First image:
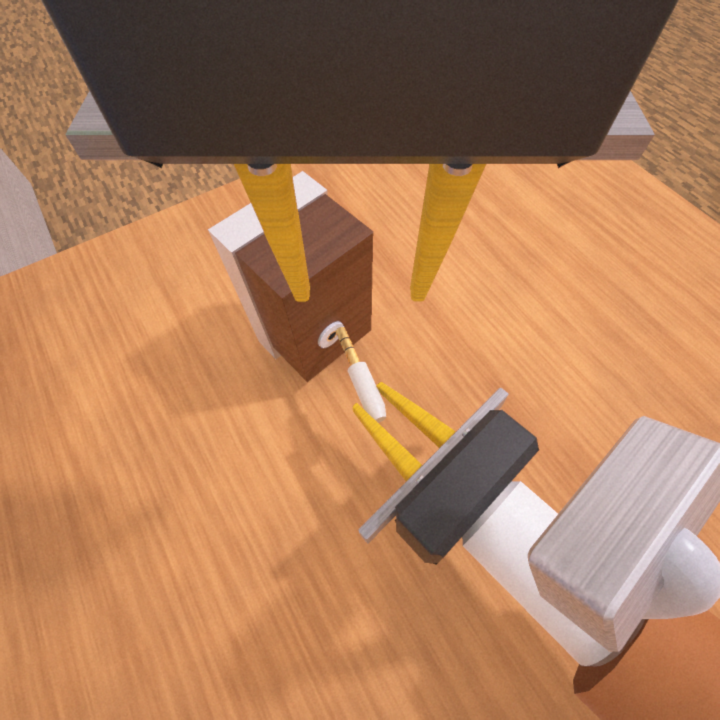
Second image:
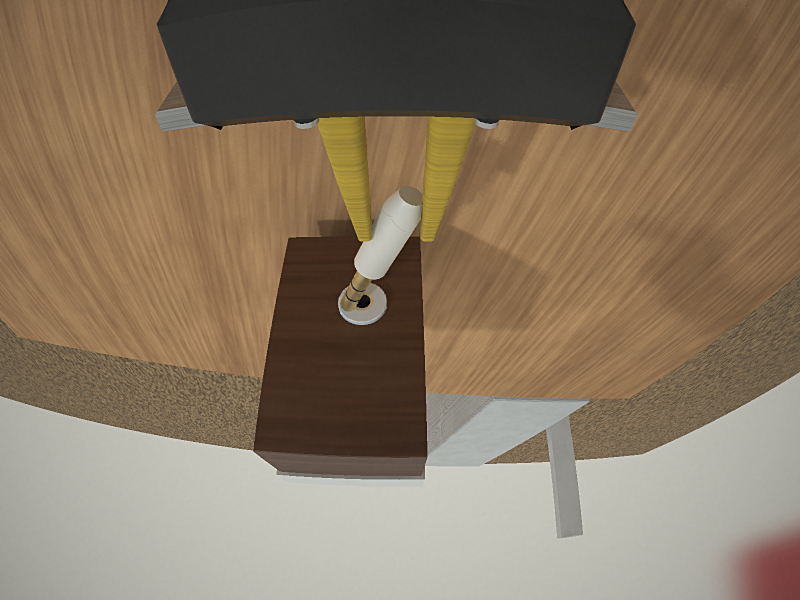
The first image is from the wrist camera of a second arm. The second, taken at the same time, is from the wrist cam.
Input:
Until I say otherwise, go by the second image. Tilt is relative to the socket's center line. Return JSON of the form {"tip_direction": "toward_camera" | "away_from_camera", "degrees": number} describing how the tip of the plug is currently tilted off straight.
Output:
{"tip_direction": "away_from_camera", "degrees": 5.9}
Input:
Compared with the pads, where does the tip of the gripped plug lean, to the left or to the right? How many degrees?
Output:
left, 21.6 deg
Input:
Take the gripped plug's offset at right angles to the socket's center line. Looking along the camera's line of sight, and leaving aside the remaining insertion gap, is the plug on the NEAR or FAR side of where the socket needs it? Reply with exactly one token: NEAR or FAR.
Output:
NEAR
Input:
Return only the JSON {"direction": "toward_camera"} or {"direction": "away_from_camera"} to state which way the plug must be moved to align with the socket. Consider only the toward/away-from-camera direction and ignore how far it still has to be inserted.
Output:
{"direction": "away_from_camera"}
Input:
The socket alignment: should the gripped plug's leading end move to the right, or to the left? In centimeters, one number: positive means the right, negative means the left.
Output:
0.65
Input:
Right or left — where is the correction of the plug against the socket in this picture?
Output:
Right
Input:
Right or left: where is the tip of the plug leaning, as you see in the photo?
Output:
left
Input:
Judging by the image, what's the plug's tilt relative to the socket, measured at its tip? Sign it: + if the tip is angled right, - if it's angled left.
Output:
-20.9°
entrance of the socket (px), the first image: [332, 336]
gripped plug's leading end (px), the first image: [339, 329]
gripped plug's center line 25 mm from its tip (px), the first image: [353, 360]
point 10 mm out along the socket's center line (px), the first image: [342, 345]
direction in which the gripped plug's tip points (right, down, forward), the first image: [-0.37, -0.81, 0.46]
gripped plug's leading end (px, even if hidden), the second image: [347, 305]
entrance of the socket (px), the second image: [362, 301]
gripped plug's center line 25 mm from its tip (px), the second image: [366, 272]
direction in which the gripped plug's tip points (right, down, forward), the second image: [-0.37, 0.49, 0.79]
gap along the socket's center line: 0.10 cm
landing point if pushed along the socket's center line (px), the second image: [347, 307]
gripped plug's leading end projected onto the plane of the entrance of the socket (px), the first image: [338, 328]
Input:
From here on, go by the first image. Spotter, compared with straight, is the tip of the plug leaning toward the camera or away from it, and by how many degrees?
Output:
Away from the camera, 9.2°
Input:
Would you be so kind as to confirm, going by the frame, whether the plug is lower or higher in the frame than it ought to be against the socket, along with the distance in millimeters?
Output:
Higher, 6.6 mm
